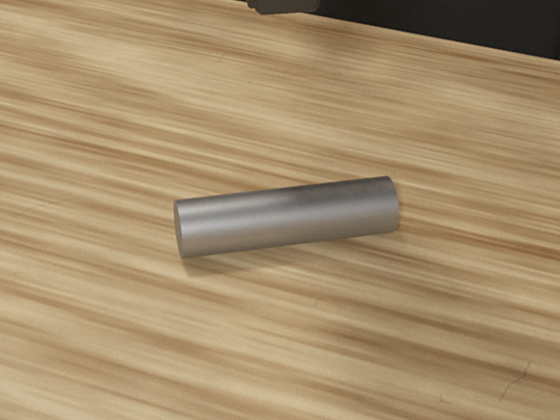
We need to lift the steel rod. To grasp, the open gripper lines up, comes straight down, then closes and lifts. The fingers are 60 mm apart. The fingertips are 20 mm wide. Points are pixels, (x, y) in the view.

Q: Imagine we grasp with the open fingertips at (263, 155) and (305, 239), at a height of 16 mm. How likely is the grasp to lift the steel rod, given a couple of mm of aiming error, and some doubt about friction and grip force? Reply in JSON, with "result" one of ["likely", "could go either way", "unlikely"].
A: {"result": "could go either way"}
